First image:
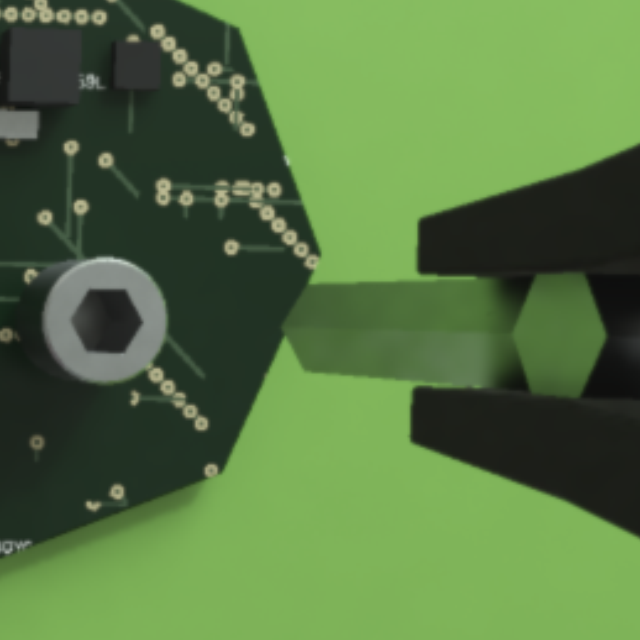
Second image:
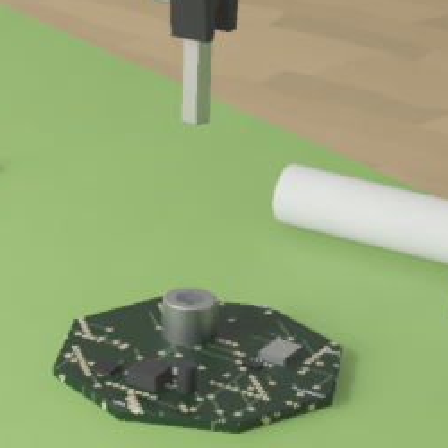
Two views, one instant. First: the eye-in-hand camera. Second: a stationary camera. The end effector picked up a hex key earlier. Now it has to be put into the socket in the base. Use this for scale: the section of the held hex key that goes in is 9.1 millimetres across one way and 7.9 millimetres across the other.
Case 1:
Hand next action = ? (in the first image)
It's lined up and straight, so guide it straight in.
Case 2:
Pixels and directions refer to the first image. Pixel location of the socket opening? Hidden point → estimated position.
[106, 321]
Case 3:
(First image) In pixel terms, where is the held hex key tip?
[327, 328]
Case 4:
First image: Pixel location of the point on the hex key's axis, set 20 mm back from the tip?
[461, 332]
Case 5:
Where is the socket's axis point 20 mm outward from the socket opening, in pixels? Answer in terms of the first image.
[170, 323]
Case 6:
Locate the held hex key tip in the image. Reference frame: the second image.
[195, 120]
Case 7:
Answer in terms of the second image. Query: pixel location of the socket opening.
[190, 297]
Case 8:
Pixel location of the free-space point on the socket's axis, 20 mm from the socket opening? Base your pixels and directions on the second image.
[192, 234]
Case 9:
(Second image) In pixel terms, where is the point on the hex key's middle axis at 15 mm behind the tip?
[197, 70]
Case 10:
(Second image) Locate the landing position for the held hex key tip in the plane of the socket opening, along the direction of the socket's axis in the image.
[190, 297]
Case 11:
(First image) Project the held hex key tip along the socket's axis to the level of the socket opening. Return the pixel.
[106, 321]
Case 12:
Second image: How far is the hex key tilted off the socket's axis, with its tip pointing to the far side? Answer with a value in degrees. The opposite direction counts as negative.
0
